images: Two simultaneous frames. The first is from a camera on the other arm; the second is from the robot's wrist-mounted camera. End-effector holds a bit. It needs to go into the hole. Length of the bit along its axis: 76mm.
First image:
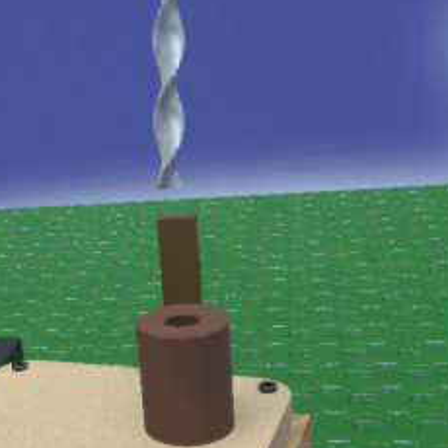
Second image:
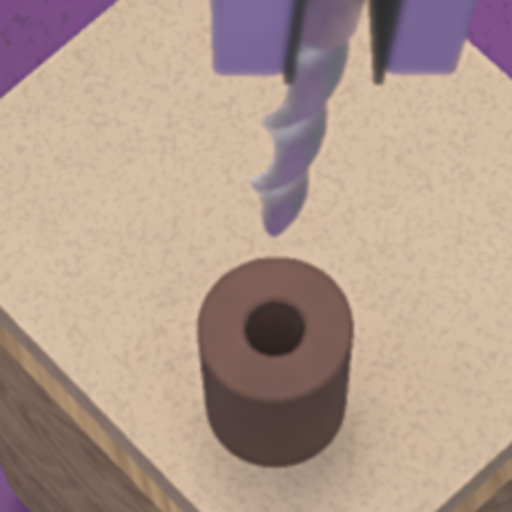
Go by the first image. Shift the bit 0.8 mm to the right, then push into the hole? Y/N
No. Swing the bit's upper end 4° to the left and 8° toward the viewer, pivoting on its bottom. Then make that move, and push it straight in.
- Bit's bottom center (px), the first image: [168, 188]
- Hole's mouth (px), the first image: [181, 319]
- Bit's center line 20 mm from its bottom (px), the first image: [168, 79]
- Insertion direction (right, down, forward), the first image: [0.12, 0.94, 0.32]
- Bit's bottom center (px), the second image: [273, 210]
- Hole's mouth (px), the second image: [274, 327]
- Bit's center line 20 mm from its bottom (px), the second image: [292, 131]
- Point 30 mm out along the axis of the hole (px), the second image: [273, 203]
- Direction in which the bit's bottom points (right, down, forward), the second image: [-0.01, 0.11, 0.99]
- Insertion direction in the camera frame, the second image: [0.08, 0.24, 0.97]
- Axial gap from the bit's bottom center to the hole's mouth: 26.9 mm
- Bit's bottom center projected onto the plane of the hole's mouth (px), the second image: [274, 320]
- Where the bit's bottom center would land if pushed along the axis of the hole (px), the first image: [178, 320]

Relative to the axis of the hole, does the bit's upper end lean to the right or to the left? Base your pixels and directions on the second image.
Right

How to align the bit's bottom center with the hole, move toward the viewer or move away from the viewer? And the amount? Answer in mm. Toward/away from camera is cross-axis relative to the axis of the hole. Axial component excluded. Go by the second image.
0.9 mm toward

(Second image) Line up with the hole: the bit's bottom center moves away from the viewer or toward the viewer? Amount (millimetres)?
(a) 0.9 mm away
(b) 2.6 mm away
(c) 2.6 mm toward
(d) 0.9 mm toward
d
